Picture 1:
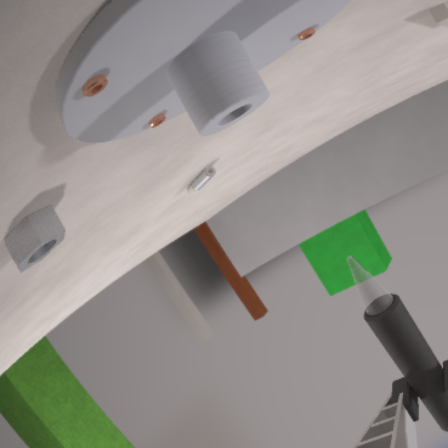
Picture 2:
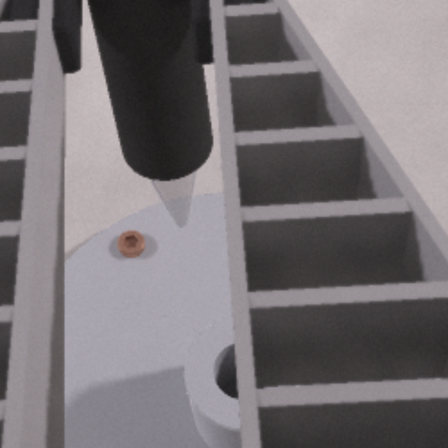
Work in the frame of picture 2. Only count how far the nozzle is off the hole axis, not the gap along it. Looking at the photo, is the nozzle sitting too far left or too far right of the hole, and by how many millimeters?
Too far left, 6.2 mm
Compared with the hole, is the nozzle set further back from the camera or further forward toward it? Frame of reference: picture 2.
Further back
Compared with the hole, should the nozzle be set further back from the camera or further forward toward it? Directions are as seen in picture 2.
Further forward
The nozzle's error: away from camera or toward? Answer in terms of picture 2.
Away from the camera.
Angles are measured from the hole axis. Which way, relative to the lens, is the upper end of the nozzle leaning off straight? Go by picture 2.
Away from the lens
